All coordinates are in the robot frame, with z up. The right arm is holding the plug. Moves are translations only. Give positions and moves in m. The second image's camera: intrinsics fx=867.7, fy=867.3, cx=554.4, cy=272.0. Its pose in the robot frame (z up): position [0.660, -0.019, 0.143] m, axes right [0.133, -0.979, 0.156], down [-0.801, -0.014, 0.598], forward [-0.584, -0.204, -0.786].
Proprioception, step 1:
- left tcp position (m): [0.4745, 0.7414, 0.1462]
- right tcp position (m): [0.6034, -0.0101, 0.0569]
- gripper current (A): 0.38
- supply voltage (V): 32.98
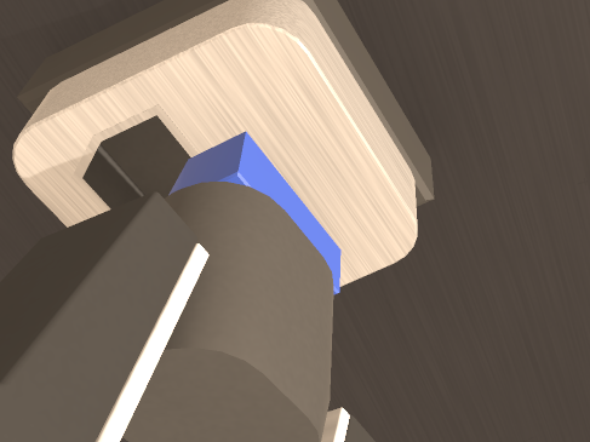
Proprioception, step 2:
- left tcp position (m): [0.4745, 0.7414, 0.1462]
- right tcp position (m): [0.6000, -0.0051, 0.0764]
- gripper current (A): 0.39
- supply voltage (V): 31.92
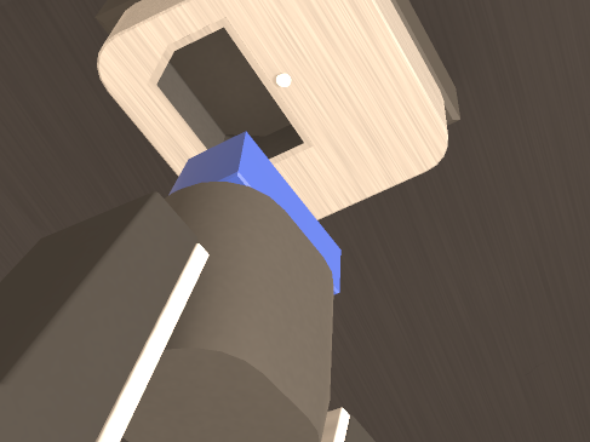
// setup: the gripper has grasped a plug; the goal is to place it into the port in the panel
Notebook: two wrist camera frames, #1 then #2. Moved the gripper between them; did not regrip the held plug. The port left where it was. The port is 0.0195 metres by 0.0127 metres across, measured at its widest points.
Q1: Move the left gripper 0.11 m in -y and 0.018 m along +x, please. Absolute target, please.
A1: [0.4925, 0.6314, 0.1462]
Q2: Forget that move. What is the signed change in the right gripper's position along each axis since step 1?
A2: [-0.0034, 0.0050, 0.0195]
